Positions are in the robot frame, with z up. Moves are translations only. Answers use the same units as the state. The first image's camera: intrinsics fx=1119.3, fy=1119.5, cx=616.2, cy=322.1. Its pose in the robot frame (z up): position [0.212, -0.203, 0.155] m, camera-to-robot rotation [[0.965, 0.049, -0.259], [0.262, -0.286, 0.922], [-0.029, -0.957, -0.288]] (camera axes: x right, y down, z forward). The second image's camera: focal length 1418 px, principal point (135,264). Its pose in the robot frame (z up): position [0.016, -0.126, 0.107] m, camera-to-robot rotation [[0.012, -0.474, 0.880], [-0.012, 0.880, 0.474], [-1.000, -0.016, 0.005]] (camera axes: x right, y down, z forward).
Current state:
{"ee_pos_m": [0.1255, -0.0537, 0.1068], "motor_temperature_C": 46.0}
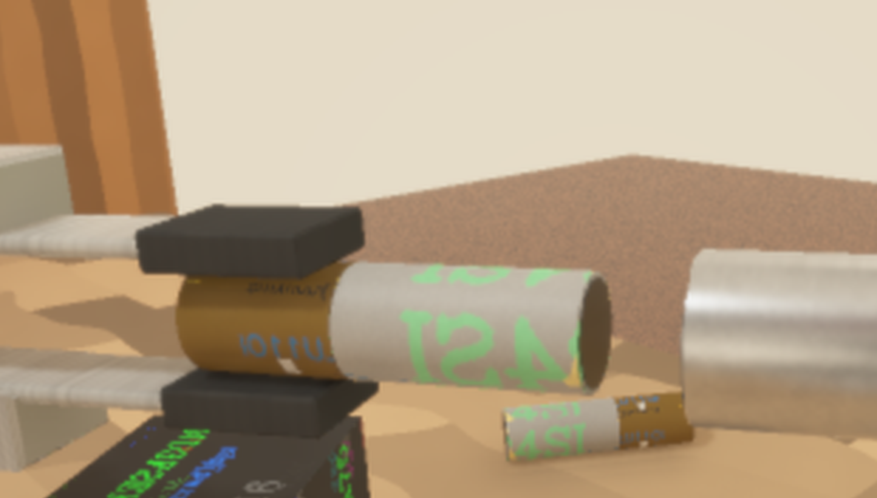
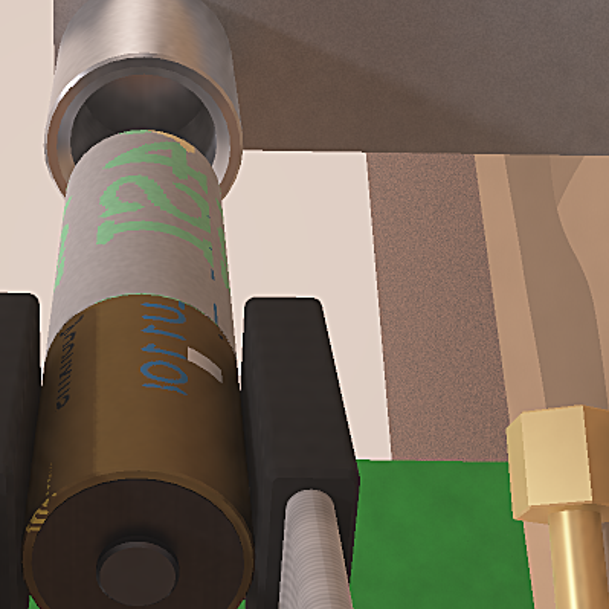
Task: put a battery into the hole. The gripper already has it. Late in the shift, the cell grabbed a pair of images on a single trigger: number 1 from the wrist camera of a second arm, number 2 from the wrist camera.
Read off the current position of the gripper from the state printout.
[0.1255, -0.0537, 0.1068]
